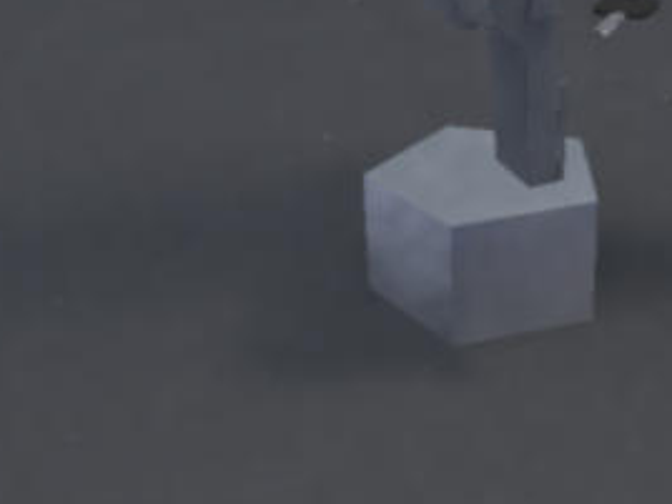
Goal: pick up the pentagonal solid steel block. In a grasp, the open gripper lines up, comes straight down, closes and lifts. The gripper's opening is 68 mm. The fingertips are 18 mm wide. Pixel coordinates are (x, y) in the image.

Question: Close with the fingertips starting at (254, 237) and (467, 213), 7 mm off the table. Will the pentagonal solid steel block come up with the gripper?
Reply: No
